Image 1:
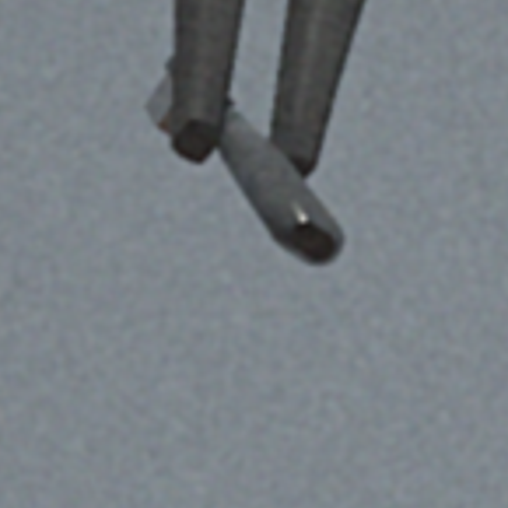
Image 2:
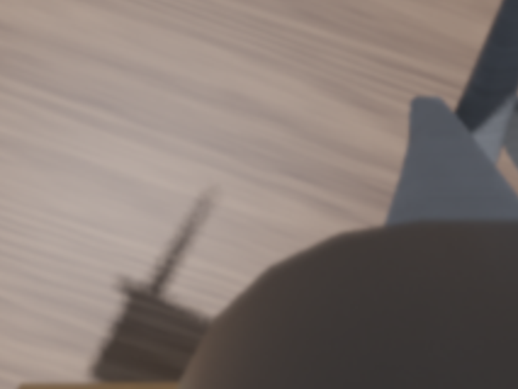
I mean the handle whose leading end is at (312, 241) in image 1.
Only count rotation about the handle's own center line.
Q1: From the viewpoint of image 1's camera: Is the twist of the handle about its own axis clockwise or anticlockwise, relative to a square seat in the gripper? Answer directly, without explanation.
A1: clockwise
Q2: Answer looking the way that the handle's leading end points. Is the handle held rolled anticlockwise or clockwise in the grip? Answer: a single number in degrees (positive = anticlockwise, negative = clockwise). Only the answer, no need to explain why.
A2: +13.6
